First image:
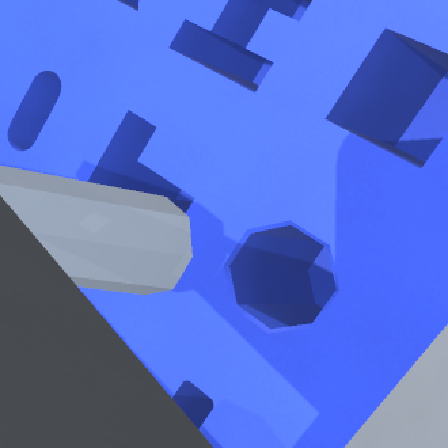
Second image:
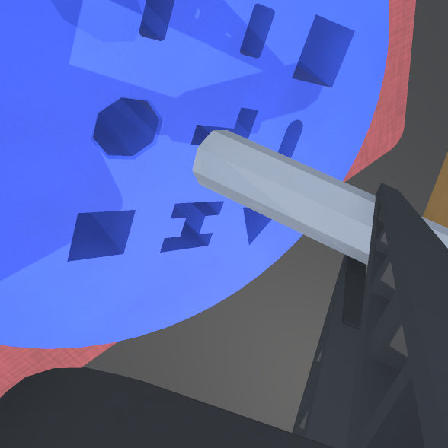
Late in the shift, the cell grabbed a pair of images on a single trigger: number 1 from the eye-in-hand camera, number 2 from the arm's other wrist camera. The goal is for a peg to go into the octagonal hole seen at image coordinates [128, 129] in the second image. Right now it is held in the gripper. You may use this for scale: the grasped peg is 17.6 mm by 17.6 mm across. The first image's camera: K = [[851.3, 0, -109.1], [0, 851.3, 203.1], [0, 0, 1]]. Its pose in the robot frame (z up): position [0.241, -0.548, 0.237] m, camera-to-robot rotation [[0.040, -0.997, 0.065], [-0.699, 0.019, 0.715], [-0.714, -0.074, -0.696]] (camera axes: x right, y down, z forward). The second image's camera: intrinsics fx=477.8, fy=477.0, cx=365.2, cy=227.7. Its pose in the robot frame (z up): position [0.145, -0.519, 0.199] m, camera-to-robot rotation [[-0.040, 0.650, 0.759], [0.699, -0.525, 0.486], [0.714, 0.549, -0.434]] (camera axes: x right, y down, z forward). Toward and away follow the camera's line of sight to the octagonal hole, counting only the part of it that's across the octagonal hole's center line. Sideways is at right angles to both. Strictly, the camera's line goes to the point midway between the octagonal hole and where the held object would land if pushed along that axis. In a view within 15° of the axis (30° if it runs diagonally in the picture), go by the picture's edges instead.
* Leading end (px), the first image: (155, 246)
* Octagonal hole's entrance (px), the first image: (278, 277)
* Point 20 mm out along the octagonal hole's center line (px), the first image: (234, 275)
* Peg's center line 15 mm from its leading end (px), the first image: (93, 236)
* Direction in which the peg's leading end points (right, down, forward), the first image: [0.89, 0.14, 0.44]
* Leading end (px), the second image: (213, 156)
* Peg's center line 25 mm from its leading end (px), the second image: (281, 188)
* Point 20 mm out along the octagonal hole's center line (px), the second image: (163, 160)
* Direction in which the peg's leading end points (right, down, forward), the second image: [-0.89, -0.41, 0.21]
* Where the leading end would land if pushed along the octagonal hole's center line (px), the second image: (173, 123)
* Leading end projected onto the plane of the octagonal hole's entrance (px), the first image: (210, 250)

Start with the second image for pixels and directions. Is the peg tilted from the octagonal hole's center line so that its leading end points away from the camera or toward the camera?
Toward

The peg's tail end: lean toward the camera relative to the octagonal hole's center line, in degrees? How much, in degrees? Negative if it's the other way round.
-11

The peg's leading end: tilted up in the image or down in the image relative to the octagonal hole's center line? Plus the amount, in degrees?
14 deg down

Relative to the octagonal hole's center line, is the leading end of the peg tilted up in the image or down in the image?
Down

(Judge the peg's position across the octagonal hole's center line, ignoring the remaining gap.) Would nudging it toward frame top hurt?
Yes

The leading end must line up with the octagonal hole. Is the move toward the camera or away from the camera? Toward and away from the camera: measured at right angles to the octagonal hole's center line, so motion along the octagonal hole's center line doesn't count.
Toward

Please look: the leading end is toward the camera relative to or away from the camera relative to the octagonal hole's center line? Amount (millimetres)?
10.2 mm away

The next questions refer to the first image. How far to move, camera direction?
14.1 mm toward the camera.

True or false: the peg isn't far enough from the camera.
False
